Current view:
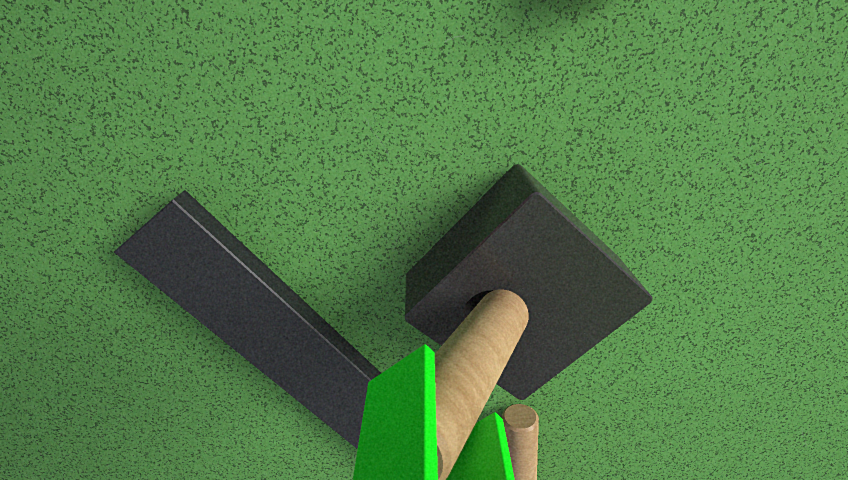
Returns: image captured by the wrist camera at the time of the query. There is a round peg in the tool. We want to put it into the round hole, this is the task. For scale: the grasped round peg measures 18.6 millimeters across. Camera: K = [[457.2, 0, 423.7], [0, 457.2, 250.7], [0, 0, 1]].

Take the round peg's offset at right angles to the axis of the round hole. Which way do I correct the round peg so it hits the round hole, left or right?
left
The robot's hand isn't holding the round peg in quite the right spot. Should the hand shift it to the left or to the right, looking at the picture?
It should shift it to the left.
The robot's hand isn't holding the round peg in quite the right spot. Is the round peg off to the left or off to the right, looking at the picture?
It's off to the right.
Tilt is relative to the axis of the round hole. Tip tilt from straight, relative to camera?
19° away from the camera.
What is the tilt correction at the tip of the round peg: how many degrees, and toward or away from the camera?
19° toward the camera
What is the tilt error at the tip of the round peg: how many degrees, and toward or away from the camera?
19° away from the camera
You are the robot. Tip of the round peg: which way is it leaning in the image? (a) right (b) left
a
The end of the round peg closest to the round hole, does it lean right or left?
It leans right.
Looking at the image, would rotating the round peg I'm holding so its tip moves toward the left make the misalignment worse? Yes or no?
No
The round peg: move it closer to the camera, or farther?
Farther
